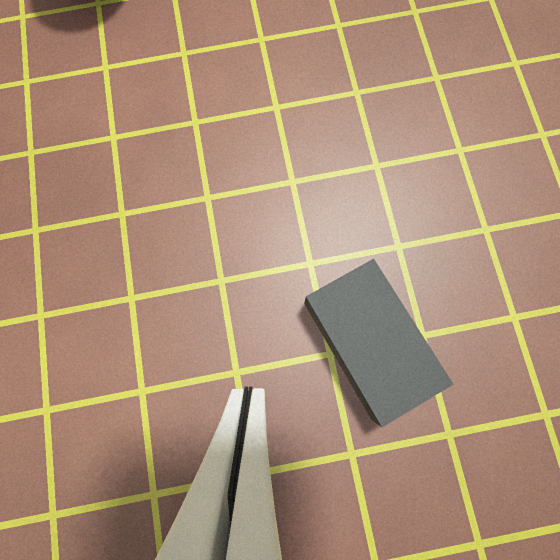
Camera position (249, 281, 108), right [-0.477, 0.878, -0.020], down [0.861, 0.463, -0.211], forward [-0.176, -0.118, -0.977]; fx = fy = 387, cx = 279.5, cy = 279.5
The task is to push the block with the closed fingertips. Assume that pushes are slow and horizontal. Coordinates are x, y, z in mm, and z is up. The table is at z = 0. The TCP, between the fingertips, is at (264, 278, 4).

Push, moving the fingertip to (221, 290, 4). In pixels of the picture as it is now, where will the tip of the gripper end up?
(364, 283)

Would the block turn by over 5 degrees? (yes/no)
yes

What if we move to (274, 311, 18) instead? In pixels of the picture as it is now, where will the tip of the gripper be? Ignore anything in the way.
(356, 539)
